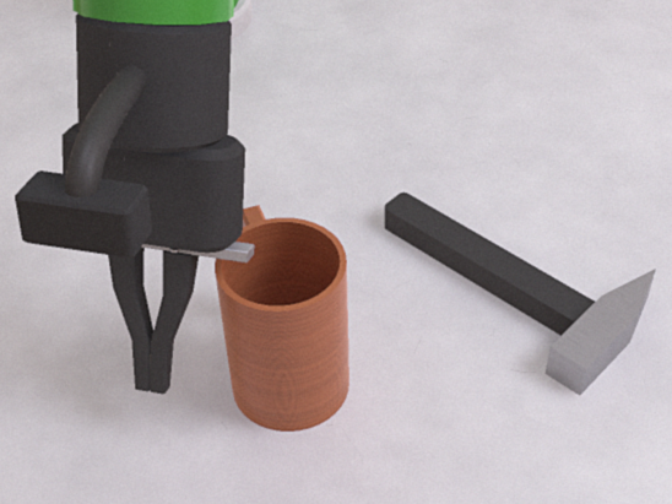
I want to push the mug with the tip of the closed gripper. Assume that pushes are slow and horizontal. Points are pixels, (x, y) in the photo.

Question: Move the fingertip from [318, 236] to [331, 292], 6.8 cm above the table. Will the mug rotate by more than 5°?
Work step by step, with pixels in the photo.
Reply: In the photo, it goes mostly down.
The center of mass is at [283, 325]. Projected to the push's height, it's at [280, 297].
The push's line passes right of the center of mass.
Pushing down, right of the center of mass, turns it clockwise.
Answer: Yes.
